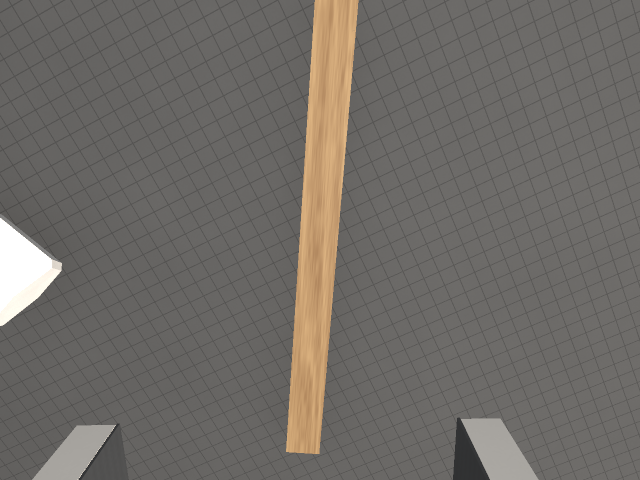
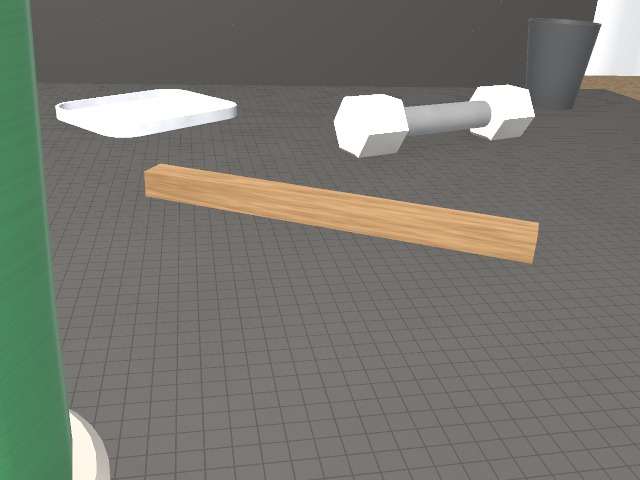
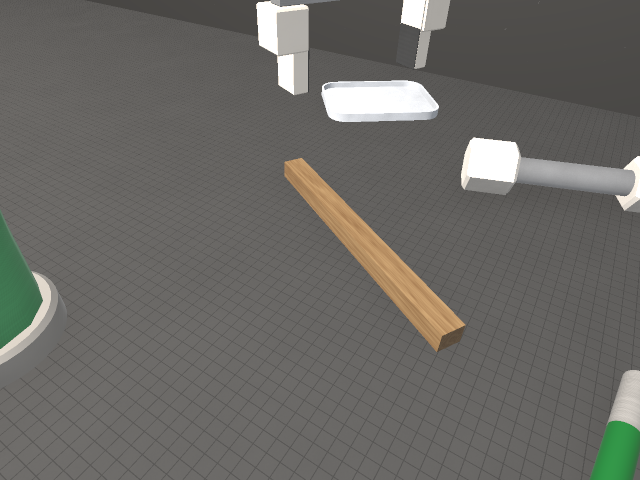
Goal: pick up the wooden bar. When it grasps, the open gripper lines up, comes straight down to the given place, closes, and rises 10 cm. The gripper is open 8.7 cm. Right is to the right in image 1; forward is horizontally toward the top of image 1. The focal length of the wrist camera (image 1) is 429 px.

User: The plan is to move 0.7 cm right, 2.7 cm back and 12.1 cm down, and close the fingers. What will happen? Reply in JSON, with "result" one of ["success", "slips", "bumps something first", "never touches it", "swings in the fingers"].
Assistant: {"result": "success"}

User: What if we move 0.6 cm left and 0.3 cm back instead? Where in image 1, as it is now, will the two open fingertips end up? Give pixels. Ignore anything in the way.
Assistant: (103, 463) and (430, 458)

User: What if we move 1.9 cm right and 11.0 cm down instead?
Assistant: (257, 297) and (427, 294)

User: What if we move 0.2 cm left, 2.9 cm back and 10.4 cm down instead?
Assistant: (215, 354) and (385, 351)

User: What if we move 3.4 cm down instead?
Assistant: (169, 381) and (424, 376)
